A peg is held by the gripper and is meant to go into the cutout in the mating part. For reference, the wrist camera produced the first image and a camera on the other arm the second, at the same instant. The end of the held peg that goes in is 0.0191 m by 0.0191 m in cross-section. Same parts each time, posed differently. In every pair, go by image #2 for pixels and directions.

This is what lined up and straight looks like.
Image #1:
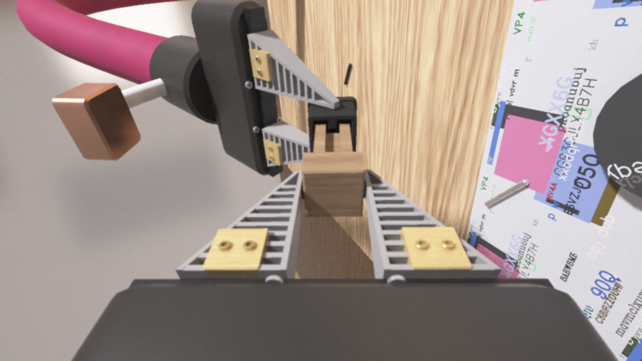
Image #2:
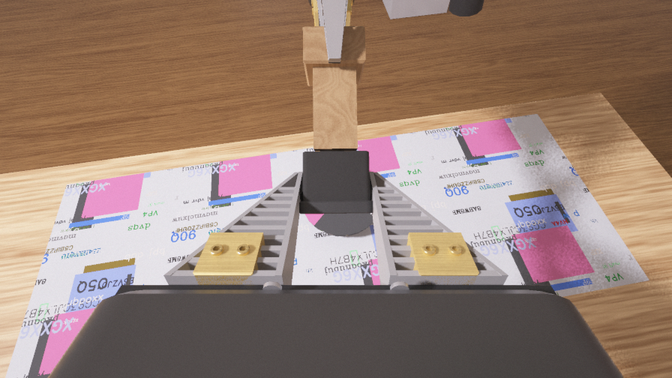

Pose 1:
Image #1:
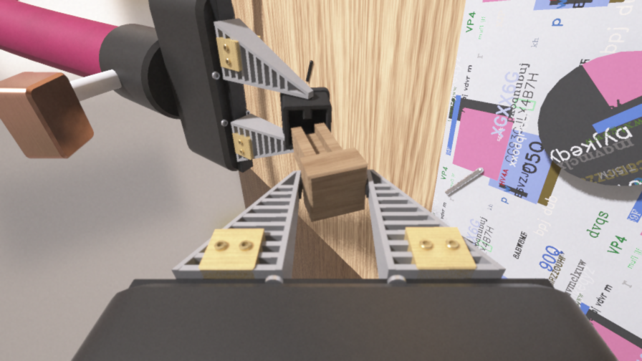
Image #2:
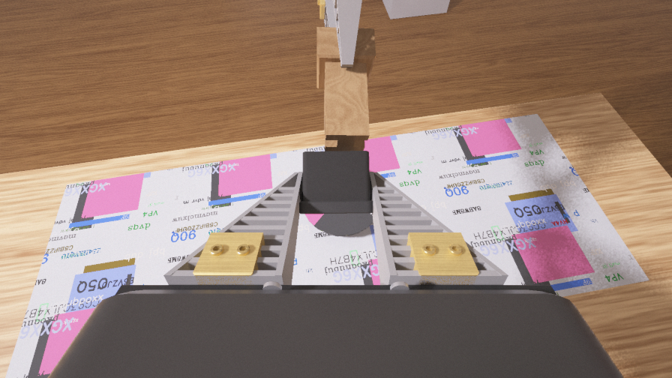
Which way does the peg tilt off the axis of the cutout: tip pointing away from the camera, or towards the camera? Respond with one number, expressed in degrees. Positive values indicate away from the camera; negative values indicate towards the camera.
-10.7

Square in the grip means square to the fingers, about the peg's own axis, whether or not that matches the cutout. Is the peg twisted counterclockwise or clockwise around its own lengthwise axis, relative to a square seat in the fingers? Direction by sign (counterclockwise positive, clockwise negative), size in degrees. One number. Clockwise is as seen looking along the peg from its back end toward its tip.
-0.1

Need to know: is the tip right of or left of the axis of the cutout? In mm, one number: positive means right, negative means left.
5

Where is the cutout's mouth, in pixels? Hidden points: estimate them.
[335, 156]

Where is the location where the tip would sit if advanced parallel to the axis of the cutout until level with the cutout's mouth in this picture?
[346, 156]

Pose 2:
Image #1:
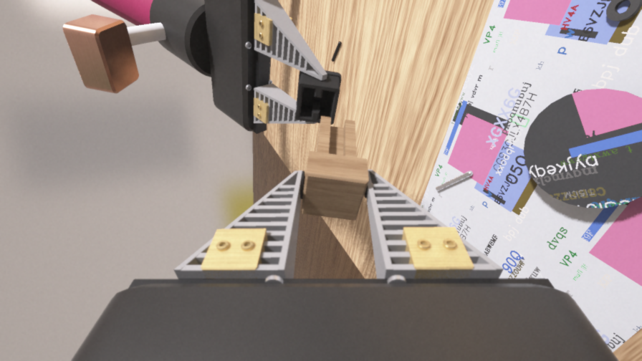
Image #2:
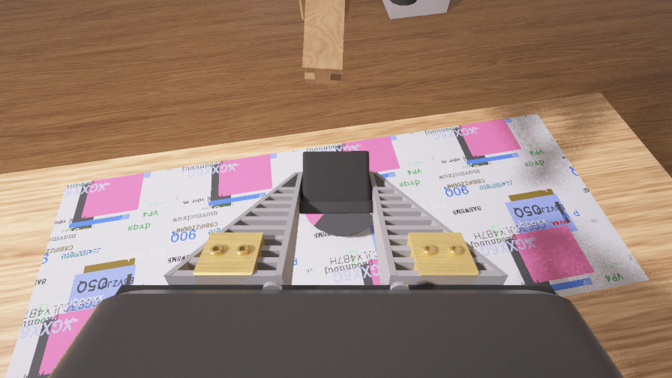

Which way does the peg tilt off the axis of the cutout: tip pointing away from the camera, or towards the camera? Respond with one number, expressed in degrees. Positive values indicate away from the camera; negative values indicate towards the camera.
1.0

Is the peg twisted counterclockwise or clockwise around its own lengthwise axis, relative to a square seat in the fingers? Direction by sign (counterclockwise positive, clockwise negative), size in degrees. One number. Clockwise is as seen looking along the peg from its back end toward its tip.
-9.5

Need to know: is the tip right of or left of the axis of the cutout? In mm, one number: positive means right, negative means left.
-6

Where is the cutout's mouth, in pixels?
[335, 156]

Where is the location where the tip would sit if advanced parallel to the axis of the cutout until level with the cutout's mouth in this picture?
[323, 160]

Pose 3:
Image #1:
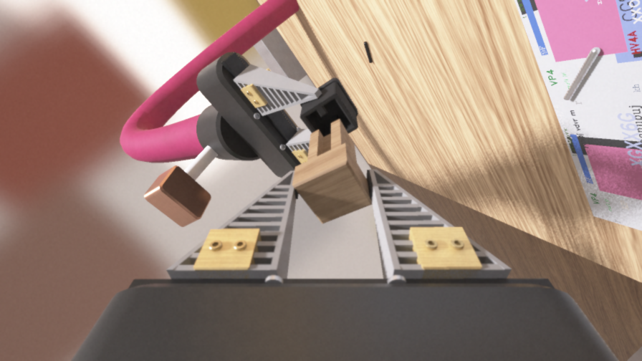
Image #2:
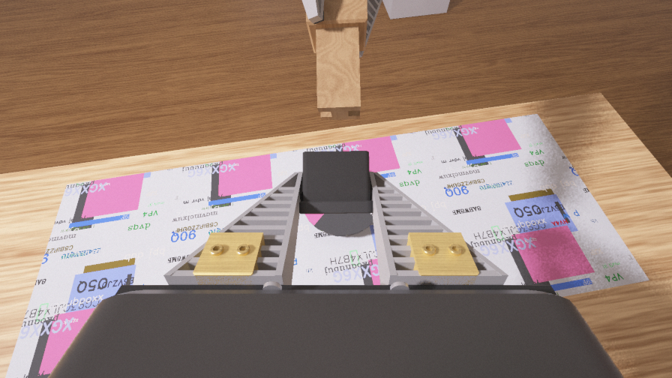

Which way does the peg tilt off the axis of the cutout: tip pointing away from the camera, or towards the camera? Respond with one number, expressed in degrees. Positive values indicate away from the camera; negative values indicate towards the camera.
-0.3

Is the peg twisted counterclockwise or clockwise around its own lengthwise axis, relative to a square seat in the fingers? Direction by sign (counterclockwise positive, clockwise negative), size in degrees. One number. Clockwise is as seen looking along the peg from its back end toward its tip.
27.6

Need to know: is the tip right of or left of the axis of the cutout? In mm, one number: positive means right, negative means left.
2

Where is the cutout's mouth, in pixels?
[335, 156]

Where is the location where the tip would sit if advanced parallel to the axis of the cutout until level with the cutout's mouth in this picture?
[340, 156]
